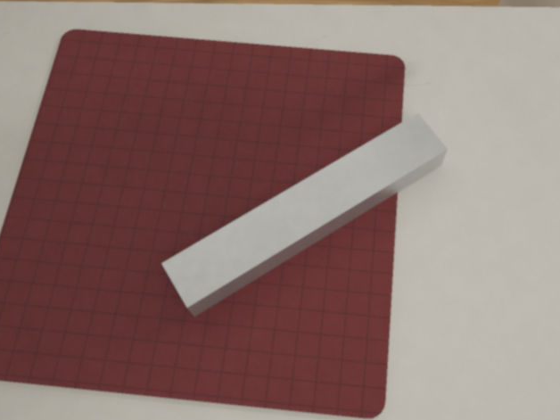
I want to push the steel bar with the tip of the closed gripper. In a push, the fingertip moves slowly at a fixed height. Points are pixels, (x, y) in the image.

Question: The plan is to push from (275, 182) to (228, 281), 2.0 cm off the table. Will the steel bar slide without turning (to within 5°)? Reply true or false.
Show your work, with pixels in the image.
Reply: In the image, it goes mostly down.
The center of mass is at (310, 211).
The push's line passes left of the center of mass.
Pushing down, left of the center of mass, turns it counterclockwise.
Answer: false
